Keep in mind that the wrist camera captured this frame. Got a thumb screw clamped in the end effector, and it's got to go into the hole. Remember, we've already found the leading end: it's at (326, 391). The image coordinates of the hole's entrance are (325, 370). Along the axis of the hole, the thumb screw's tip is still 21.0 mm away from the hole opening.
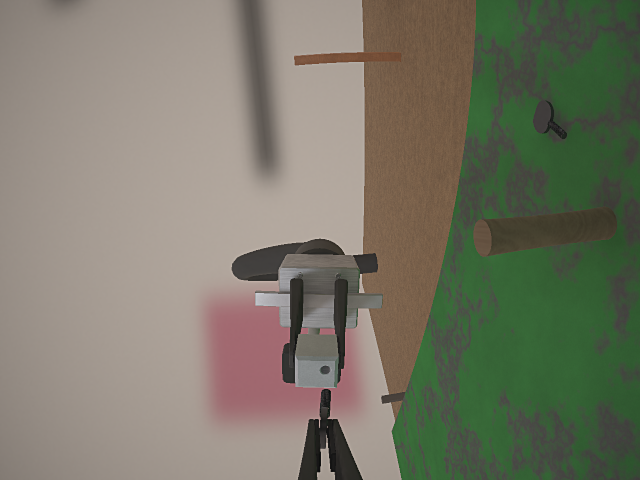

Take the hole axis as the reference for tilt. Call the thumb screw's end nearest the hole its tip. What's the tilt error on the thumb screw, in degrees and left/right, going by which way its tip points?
3° right
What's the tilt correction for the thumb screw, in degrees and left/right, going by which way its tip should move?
3° left
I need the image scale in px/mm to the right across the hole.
1.8
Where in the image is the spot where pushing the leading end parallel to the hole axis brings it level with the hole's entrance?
(325, 370)
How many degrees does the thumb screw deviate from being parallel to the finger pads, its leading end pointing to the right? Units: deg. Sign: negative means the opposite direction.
5
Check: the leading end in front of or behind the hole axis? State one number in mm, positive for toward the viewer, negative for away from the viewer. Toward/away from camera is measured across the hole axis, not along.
0.0
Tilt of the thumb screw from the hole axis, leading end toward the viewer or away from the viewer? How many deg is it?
13 deg toward
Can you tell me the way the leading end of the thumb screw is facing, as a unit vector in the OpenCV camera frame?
[0.06, -0.38, 0.92]
